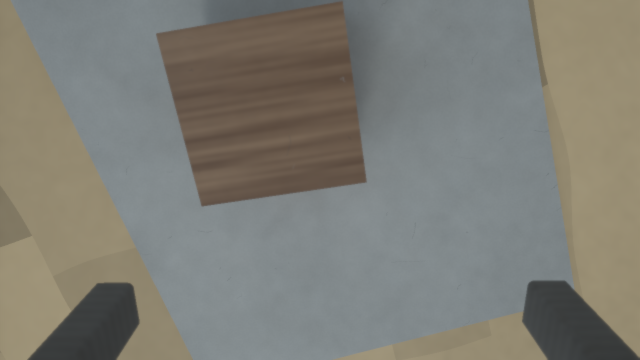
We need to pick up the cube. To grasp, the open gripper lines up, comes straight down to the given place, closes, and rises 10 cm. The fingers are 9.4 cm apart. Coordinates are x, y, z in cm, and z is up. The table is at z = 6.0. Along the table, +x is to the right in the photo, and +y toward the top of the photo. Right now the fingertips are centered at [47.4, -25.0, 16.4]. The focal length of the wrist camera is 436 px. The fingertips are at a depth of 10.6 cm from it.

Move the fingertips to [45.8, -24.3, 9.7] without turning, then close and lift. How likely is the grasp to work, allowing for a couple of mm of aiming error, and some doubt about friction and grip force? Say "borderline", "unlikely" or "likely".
borderline

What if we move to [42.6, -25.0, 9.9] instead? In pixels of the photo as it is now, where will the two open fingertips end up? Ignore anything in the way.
[83, 204] and [325, 201]

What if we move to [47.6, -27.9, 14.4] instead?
[182, 345] and [488, 344]

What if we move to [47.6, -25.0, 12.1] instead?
[195, 229] and [475, 227]

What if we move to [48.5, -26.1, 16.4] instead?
[185, 341] and [561, 340]

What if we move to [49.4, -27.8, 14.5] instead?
[239, 347] and [551, 346]

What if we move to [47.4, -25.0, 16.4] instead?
[137, 303] and [523, 301]

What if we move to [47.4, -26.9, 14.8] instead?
[167, 327] and [491, 326]
